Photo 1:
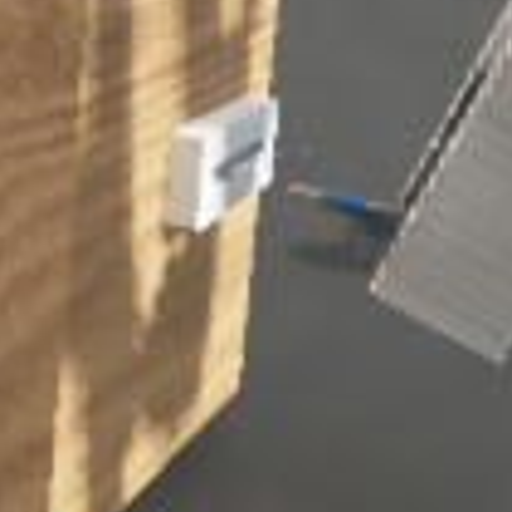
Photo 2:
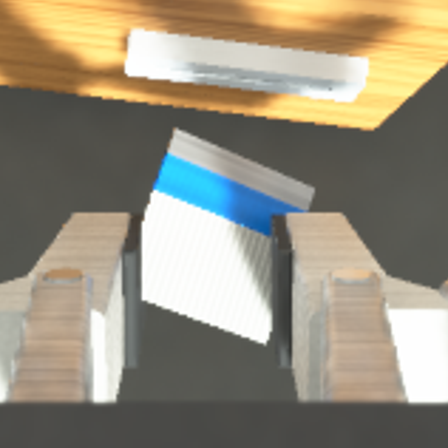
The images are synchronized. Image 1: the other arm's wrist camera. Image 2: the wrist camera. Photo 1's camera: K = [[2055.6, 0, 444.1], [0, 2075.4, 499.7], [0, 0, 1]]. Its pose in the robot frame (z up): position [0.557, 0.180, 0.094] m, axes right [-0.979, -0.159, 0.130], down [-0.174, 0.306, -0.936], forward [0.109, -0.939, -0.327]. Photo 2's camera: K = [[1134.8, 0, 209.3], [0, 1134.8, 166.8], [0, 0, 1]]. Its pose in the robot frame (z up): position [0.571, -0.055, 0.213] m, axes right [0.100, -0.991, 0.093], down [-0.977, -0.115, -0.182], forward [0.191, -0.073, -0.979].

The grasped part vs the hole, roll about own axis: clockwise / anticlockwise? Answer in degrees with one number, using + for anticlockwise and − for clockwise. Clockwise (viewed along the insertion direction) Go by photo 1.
-20
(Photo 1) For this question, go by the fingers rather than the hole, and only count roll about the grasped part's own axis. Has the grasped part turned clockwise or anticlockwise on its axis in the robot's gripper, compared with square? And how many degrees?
clockwise, 26 deg
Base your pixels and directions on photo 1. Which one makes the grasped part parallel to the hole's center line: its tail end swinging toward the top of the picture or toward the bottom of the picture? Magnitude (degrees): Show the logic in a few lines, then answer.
Leading end at [328, 210]
10 mm back along its center line: [400, 226]
If it were straight, that would be at [405, 223]
The difference has a component of 3.9 px toward the bottom of the picture
At about 8.1 px/mm, that's 3.9 / 8.1 = 0.5 mm
Its tail end leans asin(0.5 / 10) = 3° that way, so its leading end points toward the top of the picture
Answer: up, 3 deg
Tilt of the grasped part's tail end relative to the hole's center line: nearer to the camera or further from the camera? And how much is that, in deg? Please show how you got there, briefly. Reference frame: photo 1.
If it were straight, the grasped part would be seen about 79° from end-on
It's seen about 67° from end-on
Its tail end leans 79 - 67 = 12° nearer to the camera, so its leading end points further from the camera
Answer: nearer, 12 deg
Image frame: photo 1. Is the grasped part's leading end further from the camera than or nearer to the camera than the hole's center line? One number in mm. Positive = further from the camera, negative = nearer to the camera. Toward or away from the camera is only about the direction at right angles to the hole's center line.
3.0
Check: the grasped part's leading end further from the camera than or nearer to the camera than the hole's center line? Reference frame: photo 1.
further
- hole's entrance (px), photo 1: [239, 161]
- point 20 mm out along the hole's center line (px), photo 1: [395, 186]
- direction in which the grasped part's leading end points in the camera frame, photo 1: [-0.92, -0.24, 0.30]
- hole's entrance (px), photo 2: [243, 79]
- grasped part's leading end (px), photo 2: [246, 159]
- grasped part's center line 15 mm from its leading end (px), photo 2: [216, 250]
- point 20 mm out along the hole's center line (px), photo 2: [230, 207]
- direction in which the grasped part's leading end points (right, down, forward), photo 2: [0.31, -0.93, 0.20]
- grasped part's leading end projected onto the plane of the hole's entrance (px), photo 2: [252, 88]
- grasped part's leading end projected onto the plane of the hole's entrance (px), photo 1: [240, 195]
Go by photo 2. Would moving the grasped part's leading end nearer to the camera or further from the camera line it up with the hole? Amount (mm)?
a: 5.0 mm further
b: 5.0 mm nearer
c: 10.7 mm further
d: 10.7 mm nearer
b
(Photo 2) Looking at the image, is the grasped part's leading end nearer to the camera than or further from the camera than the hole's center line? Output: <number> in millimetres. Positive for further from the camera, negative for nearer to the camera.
5.0
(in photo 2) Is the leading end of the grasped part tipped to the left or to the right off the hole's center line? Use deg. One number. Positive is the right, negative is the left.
12
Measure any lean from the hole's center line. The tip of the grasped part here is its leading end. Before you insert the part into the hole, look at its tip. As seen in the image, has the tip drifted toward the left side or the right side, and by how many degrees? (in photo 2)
The right side, 12 degrees
